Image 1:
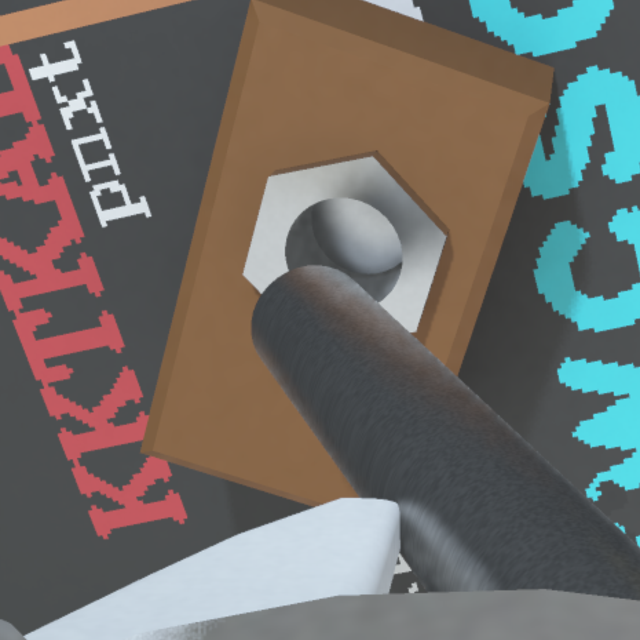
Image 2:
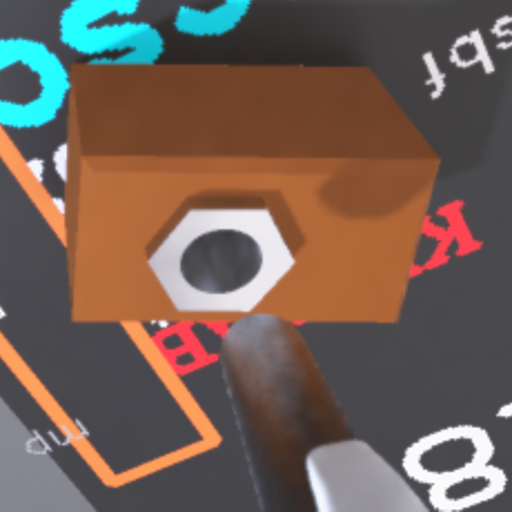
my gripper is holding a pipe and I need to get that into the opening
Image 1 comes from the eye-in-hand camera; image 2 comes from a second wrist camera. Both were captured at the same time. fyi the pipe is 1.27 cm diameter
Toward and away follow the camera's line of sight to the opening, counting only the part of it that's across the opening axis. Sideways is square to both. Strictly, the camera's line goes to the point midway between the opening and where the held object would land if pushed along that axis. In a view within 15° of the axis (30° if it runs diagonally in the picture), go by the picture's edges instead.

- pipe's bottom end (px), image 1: (311, 324)
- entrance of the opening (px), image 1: (343, 255)
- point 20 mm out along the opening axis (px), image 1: (311, 307)
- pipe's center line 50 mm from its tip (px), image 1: (498, 537)
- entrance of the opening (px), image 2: (221, 262)
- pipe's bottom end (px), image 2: (263, 357)
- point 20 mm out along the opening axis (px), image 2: (251, 358)
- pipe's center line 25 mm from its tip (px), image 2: (300, 447)
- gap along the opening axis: 20.2 mm
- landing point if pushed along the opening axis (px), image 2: (231, 259)
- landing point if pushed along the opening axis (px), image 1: (344, 269)
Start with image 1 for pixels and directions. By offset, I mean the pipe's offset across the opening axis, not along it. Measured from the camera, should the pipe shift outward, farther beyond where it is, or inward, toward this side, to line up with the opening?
Inward
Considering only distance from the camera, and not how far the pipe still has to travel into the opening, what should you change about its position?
Move it closer to the camera
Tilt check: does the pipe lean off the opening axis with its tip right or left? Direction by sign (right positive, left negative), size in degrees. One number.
-22
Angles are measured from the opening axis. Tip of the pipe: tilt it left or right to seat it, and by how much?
Right by 22°
